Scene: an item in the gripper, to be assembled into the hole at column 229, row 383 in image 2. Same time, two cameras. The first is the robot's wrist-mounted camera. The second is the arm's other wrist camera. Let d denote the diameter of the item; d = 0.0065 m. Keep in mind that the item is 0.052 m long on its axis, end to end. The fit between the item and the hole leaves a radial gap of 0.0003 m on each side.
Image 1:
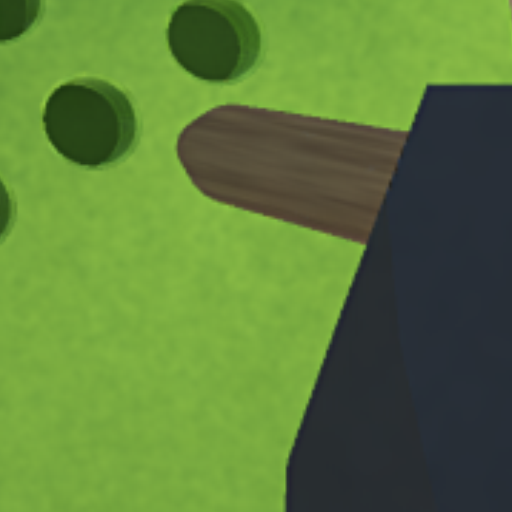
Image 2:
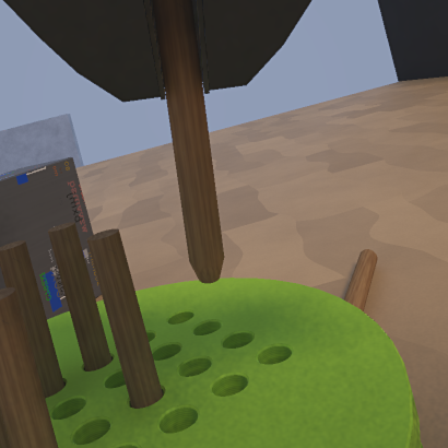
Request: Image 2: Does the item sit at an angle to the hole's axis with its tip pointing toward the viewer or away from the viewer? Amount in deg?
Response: away, 11°
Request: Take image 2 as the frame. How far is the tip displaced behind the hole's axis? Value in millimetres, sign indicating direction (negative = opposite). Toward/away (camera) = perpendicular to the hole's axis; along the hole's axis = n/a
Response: -4.1
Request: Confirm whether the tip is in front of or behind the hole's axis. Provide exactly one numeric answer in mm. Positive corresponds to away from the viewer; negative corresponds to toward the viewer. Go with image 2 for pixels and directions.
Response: -4.1
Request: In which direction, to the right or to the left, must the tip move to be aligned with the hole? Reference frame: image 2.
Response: left
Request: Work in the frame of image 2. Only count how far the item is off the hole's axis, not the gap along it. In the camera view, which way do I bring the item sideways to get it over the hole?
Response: To the left
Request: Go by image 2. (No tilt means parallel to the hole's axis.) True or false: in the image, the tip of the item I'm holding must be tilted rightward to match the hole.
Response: True
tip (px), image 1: (205, 148)
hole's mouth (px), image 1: (90, 120)
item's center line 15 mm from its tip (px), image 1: (323, 174)
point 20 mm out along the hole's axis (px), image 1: (164, 93)
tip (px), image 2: (209, 277)
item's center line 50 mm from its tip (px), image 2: (172, 5)
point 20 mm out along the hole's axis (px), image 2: (203, 284)
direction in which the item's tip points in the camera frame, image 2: [0.13, 0.97, 0.20]
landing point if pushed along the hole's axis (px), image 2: (239, 393)
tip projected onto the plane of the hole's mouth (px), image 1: (116, 170)
